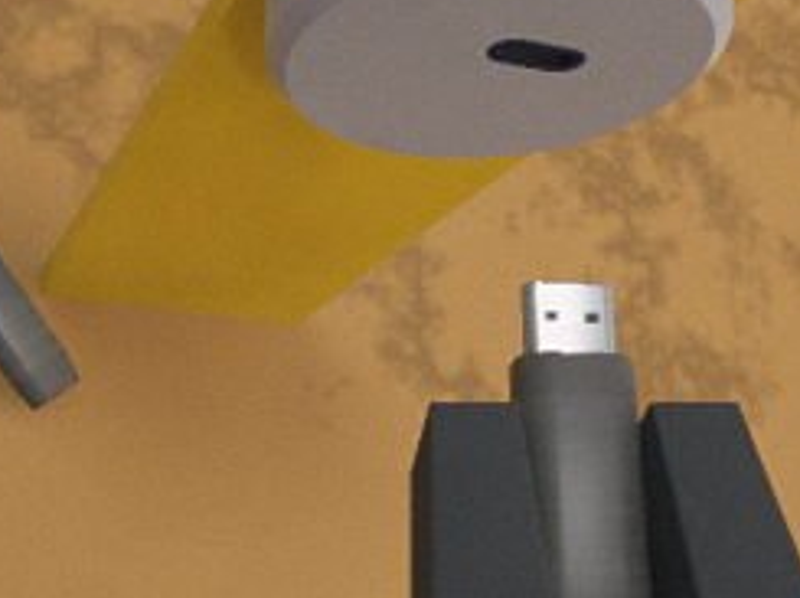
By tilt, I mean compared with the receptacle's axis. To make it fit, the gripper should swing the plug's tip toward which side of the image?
Left
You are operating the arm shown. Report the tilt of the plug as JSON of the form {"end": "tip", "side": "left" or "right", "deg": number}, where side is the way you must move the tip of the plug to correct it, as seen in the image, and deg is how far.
{"end": "tip", "side": "left", "deg": 2}
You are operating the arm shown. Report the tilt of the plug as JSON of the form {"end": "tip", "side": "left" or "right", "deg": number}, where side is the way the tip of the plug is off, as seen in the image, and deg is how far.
{"end": "tip", "side": "right", "deg": 2}
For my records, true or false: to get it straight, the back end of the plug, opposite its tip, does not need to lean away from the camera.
True
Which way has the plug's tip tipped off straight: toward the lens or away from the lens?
Toward the lens, by 2°.
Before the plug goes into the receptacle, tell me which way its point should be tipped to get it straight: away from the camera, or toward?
Away
